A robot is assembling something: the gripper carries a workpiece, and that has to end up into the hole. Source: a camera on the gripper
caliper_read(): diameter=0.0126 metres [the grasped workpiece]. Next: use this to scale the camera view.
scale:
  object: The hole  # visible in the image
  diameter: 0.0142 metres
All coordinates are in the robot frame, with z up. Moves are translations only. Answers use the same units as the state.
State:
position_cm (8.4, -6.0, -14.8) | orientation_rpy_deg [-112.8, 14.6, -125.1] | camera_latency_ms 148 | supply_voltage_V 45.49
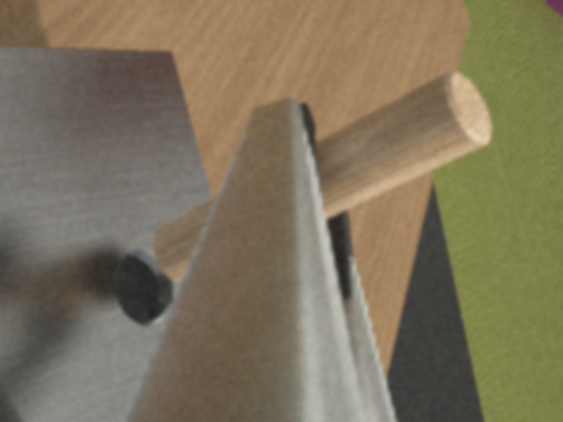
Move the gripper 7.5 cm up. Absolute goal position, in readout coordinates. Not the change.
(8.4, -6.0, -7.3)

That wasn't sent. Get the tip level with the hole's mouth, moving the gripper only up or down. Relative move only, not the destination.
(0.0, 0.0, -1.0)
